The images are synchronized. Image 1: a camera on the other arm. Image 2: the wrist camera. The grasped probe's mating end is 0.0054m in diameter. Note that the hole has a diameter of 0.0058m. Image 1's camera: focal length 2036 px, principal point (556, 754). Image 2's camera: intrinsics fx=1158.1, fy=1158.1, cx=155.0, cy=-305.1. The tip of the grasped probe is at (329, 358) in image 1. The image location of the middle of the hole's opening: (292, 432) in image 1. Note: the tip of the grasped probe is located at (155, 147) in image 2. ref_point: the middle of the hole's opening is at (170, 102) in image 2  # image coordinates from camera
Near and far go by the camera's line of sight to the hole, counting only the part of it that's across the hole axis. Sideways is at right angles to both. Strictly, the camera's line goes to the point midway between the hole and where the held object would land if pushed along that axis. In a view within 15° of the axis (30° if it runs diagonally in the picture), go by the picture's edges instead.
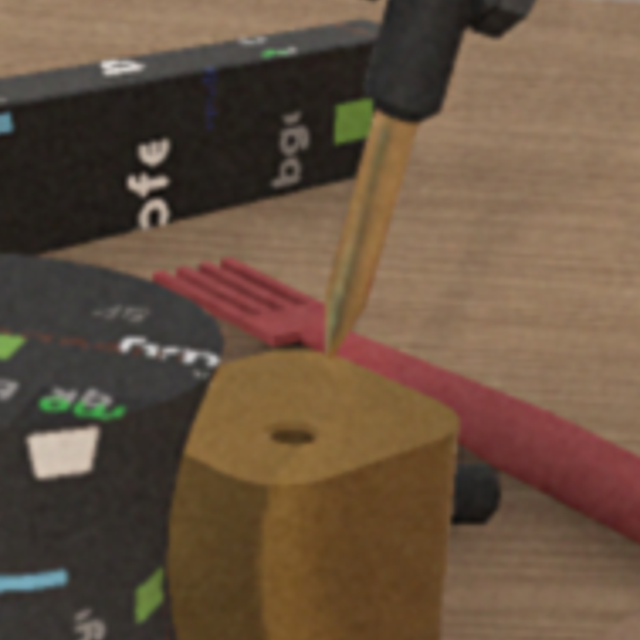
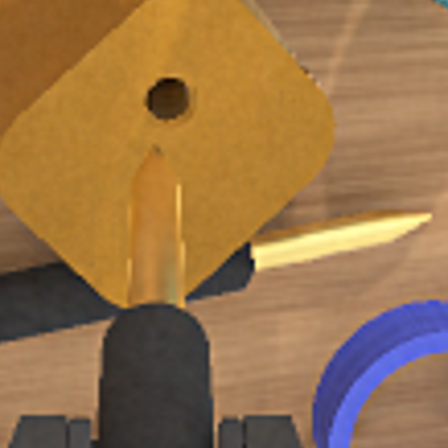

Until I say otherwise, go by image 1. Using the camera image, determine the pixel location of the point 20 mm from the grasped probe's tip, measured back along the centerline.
(371, 207)
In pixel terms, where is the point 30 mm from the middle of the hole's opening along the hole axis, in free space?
(301, 202)
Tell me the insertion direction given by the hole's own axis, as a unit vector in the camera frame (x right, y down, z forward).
[-0.10, 0.84, 0.53]
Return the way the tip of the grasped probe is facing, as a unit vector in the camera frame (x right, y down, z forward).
[-0.31, 0.82, 0.47]
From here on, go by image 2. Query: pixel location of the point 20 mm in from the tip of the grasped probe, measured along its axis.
(155, 255)
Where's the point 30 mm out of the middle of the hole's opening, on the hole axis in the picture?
(237, 244)
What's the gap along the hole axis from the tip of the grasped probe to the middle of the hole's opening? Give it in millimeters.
10.4 mm
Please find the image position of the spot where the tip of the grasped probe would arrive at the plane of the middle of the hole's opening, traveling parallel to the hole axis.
(137, 104)
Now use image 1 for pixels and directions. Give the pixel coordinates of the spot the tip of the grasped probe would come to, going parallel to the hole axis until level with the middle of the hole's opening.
(325, 434)
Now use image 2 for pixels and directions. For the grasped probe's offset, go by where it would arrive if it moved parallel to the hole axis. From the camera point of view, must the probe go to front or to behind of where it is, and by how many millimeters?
To behind, 1.7 mm
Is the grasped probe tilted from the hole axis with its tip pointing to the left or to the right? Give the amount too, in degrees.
12° right
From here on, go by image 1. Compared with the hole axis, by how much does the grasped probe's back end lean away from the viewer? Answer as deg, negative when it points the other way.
1
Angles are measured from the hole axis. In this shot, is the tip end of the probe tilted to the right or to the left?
It's tilted to the left.
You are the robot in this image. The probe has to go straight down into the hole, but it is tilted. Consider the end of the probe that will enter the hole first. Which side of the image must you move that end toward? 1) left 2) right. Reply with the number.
2
